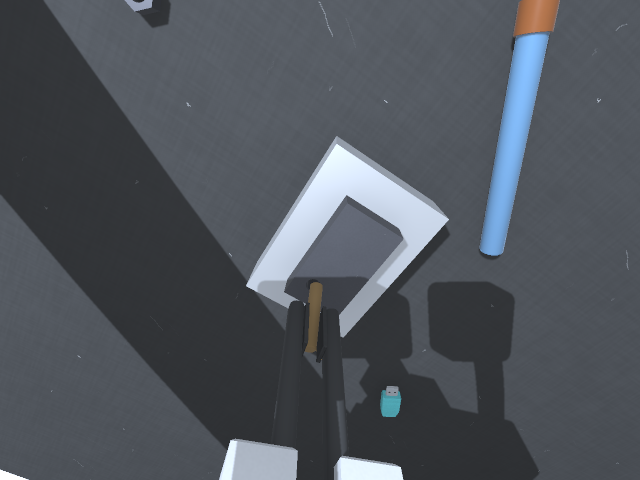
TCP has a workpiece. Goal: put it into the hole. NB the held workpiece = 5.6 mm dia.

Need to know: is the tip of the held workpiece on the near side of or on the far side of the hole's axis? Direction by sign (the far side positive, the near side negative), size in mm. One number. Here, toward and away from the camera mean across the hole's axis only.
-0.7

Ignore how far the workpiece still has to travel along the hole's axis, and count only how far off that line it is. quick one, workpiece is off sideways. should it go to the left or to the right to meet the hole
to the left

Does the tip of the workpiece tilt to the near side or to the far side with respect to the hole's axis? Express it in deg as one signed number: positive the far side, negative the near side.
-19.5

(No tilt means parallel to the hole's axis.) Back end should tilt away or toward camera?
toward
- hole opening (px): [313, 285]
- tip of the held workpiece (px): [316, 285]
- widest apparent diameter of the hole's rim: 13 px
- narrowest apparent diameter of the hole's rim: 11 px
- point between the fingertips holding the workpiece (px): [313, 312]
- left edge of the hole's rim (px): [306, 284]
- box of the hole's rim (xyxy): [306, 279, 319, 290]
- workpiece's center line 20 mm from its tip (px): [311, 325]
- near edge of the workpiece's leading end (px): [316, 282]
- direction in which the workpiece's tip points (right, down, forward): [0.09, -0.70, 0.70]

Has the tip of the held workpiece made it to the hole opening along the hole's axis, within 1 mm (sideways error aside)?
yes
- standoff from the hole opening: 0.9 mm
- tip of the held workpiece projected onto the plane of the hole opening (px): [316, 284]
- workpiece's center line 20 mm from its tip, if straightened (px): [313, 313]
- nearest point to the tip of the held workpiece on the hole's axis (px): [313, 286]
